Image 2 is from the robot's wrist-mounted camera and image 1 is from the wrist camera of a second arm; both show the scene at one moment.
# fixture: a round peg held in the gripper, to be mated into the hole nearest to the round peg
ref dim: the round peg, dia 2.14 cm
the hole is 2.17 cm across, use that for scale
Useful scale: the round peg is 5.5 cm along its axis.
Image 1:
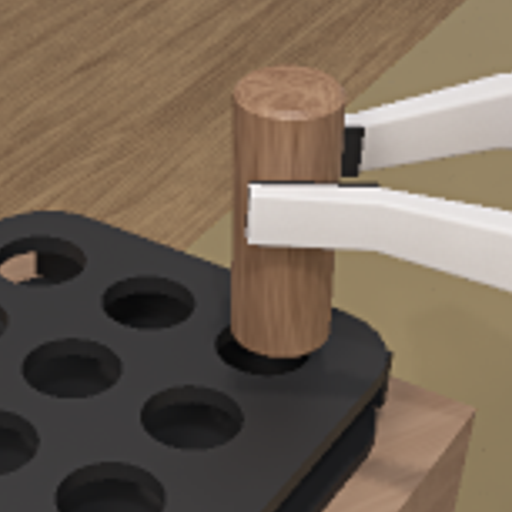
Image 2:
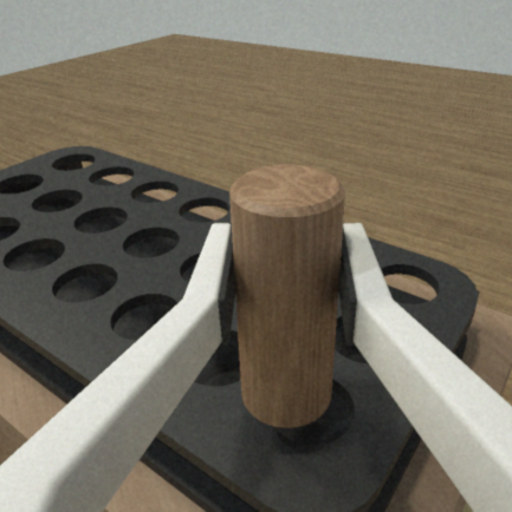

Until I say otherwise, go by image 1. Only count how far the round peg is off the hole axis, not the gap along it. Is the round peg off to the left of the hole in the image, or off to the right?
It's off to the right.
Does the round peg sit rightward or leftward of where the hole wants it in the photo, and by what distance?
Rightward, 3.5 mm
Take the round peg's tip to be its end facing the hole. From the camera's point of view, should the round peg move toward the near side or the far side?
Toward the far side.
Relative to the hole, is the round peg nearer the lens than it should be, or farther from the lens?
Nearer
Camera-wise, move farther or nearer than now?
Farther
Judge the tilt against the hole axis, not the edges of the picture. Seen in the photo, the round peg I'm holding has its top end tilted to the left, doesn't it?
Yes
